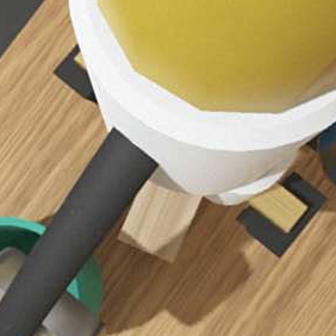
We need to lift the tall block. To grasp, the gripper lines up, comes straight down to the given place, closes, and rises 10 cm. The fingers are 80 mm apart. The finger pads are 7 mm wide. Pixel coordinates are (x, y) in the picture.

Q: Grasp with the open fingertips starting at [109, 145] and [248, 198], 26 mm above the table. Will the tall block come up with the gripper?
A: Yes
